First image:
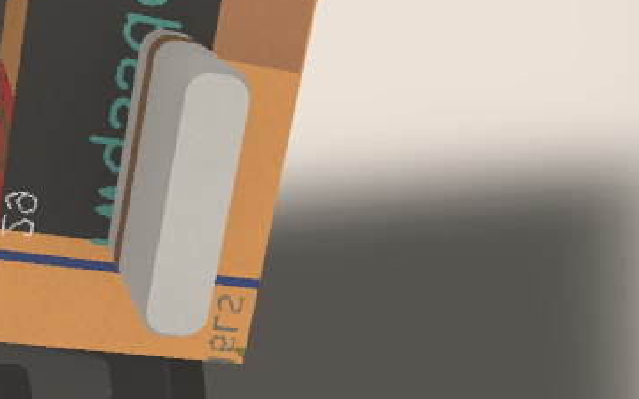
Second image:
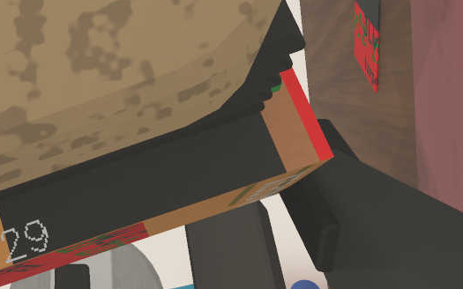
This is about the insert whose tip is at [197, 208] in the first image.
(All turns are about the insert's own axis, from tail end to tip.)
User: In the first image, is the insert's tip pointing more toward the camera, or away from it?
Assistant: toward
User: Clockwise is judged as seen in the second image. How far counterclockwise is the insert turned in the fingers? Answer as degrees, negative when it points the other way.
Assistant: 17.1
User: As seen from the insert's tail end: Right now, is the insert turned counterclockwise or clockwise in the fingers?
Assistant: counterclockwise
